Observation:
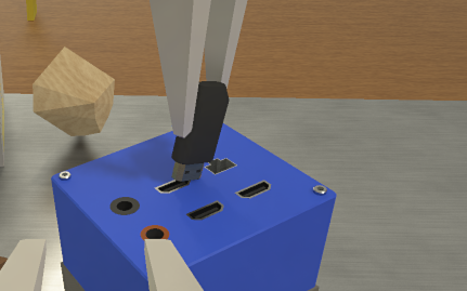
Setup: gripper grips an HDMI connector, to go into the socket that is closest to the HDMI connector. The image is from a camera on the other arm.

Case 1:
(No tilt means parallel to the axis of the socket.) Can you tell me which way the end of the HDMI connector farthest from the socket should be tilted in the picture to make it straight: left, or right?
Left
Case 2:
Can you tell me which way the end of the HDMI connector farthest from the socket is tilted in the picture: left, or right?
Right
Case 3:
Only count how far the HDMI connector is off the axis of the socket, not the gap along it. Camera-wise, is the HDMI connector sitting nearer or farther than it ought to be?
farther
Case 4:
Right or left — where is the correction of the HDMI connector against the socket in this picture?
Left
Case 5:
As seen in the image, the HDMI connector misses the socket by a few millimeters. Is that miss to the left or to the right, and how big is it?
To the right, 5 mm
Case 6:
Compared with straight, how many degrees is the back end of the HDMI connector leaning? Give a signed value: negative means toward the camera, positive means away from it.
+10.5°
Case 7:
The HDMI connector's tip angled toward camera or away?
toward
